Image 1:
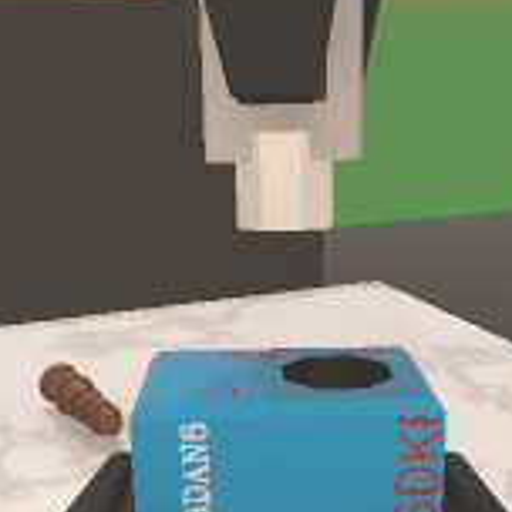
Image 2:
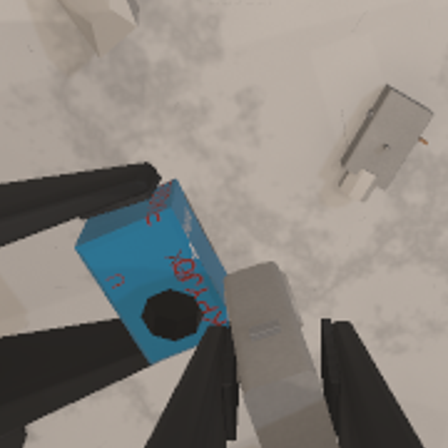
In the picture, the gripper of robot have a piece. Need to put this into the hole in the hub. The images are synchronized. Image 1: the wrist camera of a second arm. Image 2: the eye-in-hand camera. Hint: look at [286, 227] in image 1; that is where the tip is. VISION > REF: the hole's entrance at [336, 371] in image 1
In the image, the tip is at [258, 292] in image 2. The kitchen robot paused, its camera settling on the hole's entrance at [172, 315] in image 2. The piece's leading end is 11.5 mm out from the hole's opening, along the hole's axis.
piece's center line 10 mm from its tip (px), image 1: [284, 137]
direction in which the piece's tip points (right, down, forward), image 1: [0.01, 0.97, 0.24]
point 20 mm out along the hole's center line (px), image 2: [163, 381]
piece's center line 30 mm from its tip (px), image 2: [288, 403]
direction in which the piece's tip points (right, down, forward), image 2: [-0.19, -0.44, 0.88]
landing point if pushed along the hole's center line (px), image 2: [254, 261]
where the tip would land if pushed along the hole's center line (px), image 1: [286, 324]
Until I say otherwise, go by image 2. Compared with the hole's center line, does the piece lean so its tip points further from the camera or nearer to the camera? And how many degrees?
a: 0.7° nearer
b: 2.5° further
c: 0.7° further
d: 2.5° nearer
b
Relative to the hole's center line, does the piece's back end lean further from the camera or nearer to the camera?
nearer
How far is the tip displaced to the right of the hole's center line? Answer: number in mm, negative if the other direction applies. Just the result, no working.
14.8
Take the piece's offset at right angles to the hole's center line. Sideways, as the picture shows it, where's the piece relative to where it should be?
Too far right
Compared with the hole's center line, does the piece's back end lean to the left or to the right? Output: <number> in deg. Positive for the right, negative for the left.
4.3
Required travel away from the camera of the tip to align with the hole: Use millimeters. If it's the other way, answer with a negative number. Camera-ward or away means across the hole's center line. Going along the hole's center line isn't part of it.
12.1
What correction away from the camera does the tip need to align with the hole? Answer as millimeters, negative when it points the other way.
12.1
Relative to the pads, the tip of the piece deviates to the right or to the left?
left
